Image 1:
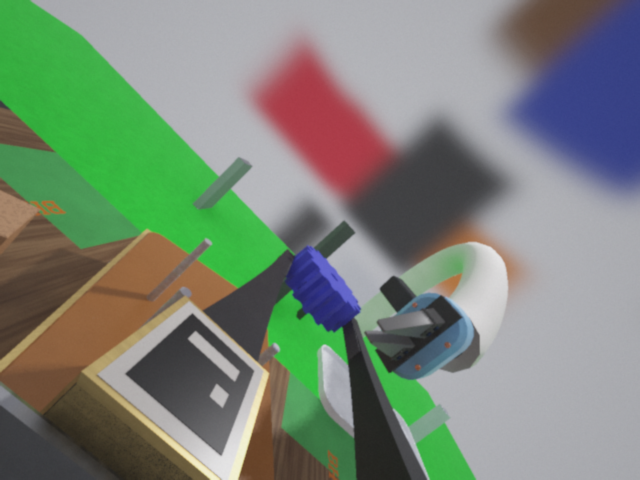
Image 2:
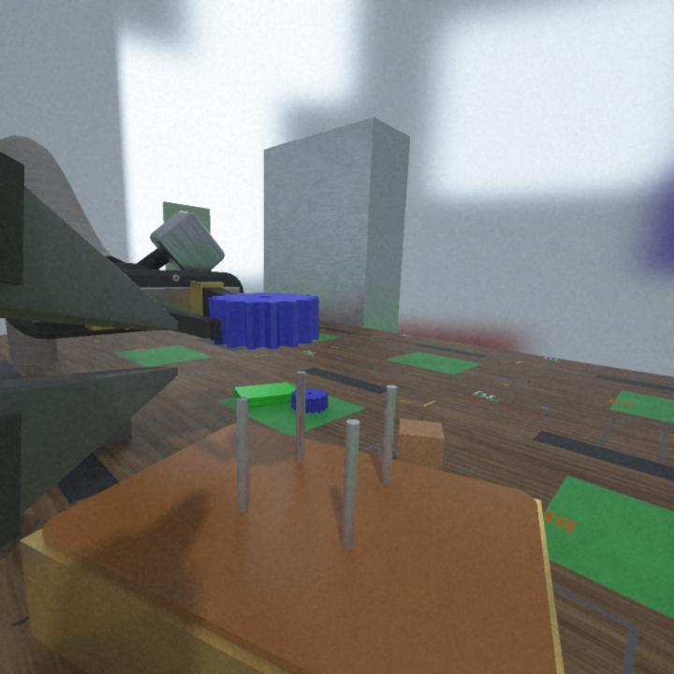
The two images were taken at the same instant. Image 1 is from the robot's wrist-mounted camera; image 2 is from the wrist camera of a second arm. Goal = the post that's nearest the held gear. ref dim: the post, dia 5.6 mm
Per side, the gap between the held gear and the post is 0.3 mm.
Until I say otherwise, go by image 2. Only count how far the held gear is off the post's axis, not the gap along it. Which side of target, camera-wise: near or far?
Near.
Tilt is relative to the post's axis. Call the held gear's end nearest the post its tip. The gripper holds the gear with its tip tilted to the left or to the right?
The tip is tilted to the right.
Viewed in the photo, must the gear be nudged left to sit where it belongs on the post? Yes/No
Yes
